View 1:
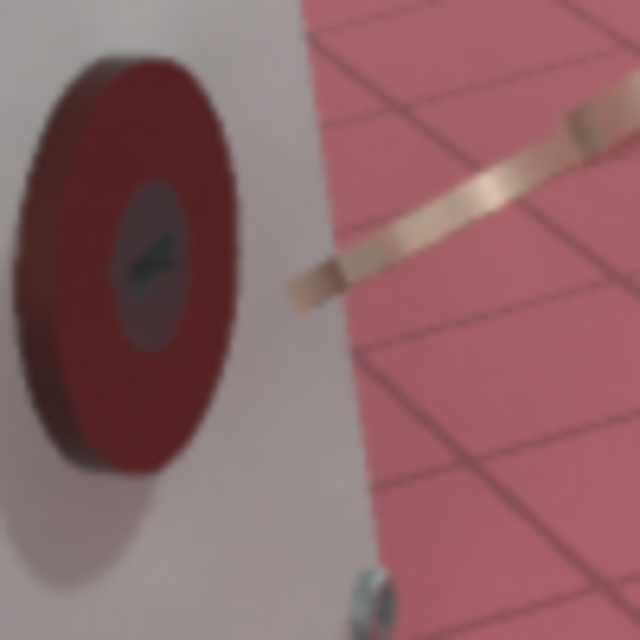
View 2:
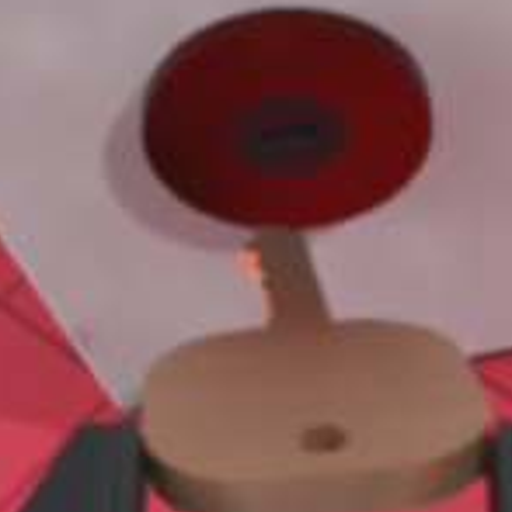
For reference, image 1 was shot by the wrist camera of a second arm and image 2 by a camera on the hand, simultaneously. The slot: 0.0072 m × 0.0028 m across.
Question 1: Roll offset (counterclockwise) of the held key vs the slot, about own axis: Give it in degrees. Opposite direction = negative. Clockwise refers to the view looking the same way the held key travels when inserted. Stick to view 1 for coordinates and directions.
-15
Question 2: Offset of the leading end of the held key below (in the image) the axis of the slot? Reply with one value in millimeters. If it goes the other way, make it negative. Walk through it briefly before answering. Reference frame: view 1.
Tip at (295, 298), slot at (151, 265)
Gap along the axis ≈ 13.1 mm
Pushed straight in, it lands at (137, 288)
Its miss has a component of 23.8 px down in the image
Scale that way ≈ 13.38 px/mm
Offset = 23.8 / 13.38 = 1.8 mm
So: 1.8
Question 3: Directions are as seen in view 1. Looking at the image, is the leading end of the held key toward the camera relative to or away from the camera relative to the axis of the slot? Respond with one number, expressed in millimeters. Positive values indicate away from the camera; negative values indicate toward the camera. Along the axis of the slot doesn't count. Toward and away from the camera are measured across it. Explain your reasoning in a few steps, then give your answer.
View 1: tip at (295, 298), slot at (151, 265)
View 2: tip at (267, 238), slot at (288, 137)
Let g be the gap along the axis, d the offset away from view 1's camera, and s the offset downward in view 1
s ≈ 1.8 mm
In view 1 it looks 10.7 mm out along the axis: 0.9 g + 0.44 d = 10.7
In view 2 it looks -2.5 mm across the axis (right is positive): 0.98 d - 0.19 s = -2.5
Solving: g = 13.0 mm, d = -2.2 mm
So: -2.2
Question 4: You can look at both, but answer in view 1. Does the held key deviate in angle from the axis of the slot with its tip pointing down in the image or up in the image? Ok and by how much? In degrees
down, 30°
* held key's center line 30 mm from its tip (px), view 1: (638, 110)
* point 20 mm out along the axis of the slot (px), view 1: (395, 280)
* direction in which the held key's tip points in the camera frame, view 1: [-0.79, 0.50, 0.34]
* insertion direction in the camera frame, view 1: [-0.88, 0.02, 0.48]
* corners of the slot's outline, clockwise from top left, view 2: (252, 135), (316, 121), (323, 138), (260, 152)
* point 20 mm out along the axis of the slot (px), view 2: (294, 281)
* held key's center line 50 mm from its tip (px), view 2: (330, 484)
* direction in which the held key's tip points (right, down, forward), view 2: [-0.12, -0.26, 0.96]
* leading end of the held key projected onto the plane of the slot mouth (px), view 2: (265, 146)
